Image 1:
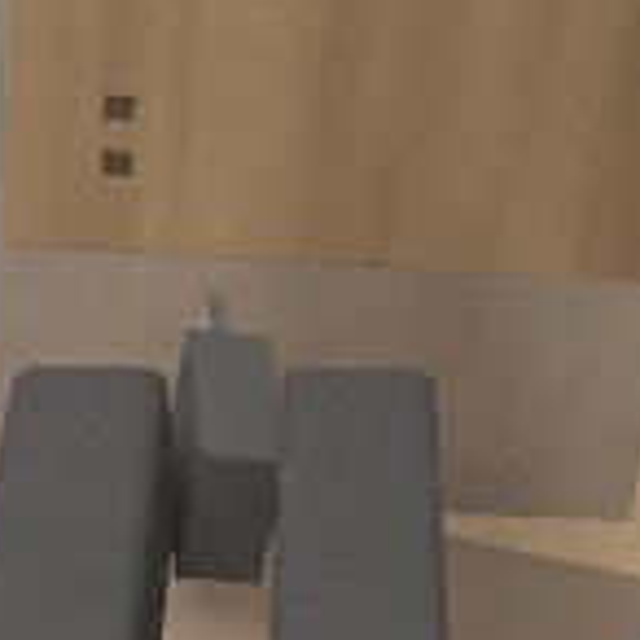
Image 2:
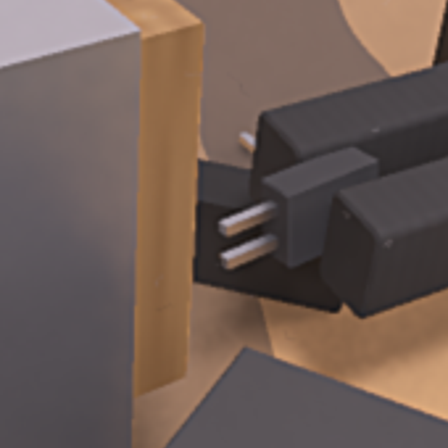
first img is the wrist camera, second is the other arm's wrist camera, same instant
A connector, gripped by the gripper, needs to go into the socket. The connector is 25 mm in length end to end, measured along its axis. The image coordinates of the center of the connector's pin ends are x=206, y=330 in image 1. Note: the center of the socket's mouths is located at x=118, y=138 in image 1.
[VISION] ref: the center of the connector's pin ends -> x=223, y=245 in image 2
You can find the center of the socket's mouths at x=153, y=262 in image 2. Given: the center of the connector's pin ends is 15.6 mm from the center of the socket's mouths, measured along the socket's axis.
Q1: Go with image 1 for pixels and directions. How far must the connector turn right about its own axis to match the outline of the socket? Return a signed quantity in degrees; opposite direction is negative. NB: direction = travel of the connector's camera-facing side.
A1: -6

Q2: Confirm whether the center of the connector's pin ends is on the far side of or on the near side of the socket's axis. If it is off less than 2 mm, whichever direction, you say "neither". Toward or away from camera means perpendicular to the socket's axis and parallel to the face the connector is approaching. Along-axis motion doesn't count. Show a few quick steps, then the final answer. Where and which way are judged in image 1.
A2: Image 1: tip at x=206, y=330, socket at x=118, y=138
Image 2: tip at x=223, y=245, socket at x=153, y=262
Let g be the gap along the axis, d the offset away from image 1's camera, and s the offset to the right in image 1
s ≈ 7.3 mm
In image 1 it looks 14.4 mm out along the axis: 0.46 g + 0.89 d - 0.04 s = 14.4
In image 2 it looks 9.3 mm out along the axis: 0.9 g - 0.3 d - 0.31 s = 9.3
Solving: g = 15.7 mm, d = 8.4 mm
Answer: Far side

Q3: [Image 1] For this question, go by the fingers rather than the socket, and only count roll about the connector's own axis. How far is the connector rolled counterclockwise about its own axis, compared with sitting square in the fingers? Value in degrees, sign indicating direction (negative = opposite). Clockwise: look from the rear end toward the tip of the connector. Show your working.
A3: Across its tip, its midline runs from x=196, y=329 to x=216, y=331
Square in the fingers, that would run from x=196, y=331 to x=216, y=330
So it's rolled about 12° clockwise
Answer: -12

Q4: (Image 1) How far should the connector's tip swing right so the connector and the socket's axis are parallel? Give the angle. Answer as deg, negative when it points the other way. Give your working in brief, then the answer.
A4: Tip at x=206, y=330
20 mm back along its center line: x=225, y=481
If it were straight, that would be at x=207, y=480
The difference has a component of 18.1 px right
At about 14.12 px/mm, that's 18.1 / 14.12 = 1.3 mm
Its rear end leans asin(1.3 / 20) = 4° that way, so its tip points left
Answer: 4

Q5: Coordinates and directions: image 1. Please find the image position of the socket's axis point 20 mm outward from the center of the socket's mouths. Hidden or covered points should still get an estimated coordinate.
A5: x=111, y=263

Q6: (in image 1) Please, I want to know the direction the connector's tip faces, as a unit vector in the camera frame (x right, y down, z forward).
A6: [-0.14, -0.57, 0.81]

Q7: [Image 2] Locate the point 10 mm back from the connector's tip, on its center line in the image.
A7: x=282, y=221

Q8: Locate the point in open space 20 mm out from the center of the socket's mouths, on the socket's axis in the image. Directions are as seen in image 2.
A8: x=289, y=214

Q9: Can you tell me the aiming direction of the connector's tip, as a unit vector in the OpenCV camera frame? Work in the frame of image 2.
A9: [-0.76, 0.32, -0.57]

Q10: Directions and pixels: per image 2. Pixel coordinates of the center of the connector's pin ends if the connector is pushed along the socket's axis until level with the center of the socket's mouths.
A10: x=120, y=282

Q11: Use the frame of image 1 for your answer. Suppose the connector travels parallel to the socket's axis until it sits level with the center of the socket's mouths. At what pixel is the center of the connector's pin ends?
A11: x=205, y=231

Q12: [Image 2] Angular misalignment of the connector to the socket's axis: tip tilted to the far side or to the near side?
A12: Near side
